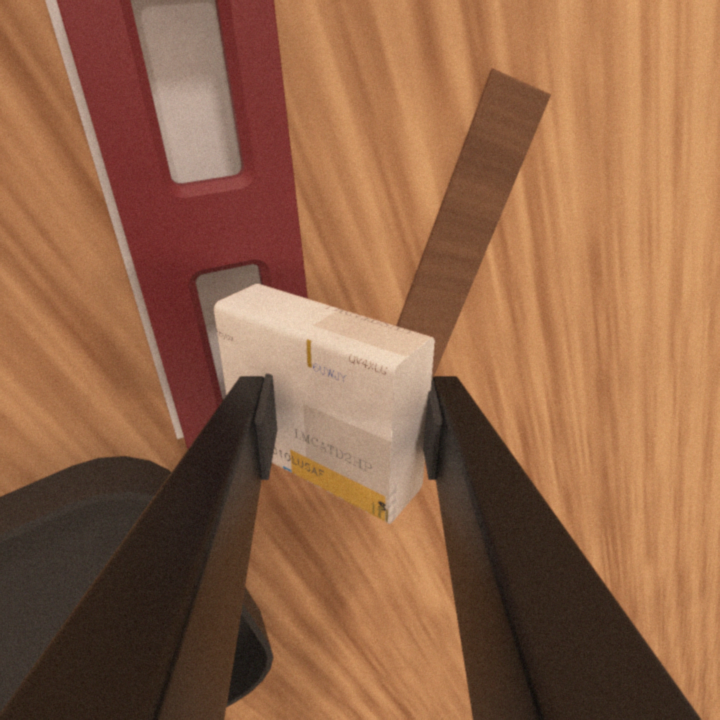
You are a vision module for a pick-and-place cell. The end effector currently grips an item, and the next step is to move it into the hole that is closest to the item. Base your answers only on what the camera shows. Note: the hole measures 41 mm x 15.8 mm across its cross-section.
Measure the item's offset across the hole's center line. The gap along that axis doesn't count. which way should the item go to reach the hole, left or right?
right

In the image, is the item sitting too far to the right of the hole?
No

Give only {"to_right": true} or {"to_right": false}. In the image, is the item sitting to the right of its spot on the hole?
{"to_right": false}

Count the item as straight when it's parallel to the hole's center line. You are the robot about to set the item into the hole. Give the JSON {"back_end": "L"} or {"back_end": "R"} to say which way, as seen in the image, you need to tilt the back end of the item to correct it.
{"back_end": "L"}

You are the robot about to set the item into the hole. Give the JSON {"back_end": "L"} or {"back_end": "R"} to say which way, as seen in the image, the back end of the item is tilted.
{"back_end": "R"}

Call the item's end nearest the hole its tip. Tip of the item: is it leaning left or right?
Left.

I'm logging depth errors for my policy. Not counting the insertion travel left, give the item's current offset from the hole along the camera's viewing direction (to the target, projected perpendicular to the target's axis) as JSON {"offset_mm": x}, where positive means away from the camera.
{"offset_mm": 2.0}

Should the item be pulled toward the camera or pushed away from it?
pulled

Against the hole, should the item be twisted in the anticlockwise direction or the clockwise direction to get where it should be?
anticlockwise

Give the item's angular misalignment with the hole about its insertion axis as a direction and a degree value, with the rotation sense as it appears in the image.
clockwise 4 deg

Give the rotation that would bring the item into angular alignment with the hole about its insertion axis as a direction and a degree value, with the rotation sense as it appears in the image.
anticlockwise 4 deg
